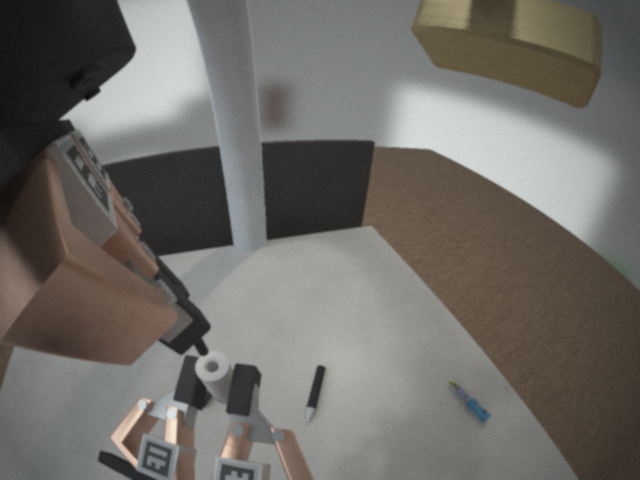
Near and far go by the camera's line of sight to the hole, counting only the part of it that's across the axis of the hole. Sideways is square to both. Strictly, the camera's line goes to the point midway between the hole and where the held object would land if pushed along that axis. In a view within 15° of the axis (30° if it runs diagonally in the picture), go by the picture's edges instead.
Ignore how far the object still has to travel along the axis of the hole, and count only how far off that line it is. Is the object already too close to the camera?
Yes
